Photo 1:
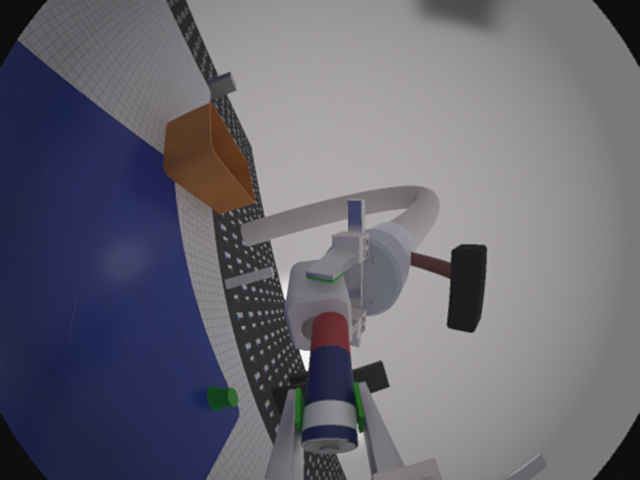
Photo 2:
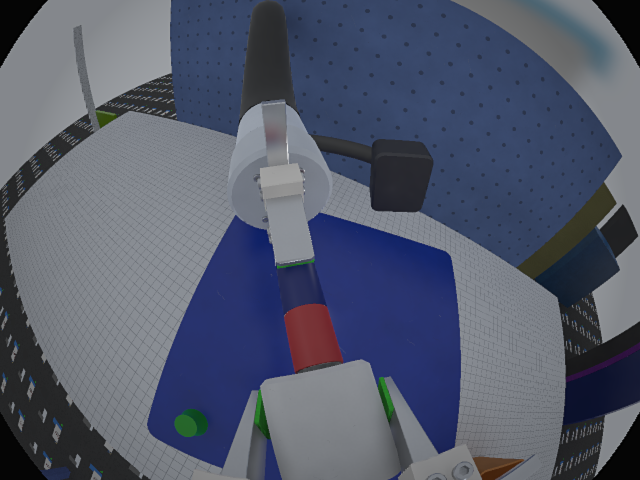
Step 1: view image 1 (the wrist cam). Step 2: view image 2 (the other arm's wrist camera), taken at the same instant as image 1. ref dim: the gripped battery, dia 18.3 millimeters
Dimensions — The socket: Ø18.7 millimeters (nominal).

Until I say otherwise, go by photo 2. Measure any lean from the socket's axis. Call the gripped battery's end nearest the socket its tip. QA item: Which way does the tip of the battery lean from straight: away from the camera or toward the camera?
The tip leans 4° toward the camera.
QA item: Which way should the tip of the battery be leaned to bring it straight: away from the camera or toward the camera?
The tip should be leaned 4° away from the camera.
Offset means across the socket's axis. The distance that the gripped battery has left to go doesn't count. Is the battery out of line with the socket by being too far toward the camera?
Yes
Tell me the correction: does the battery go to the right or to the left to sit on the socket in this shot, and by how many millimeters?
To the left, 4.6 millimeters
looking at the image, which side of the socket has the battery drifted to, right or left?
right
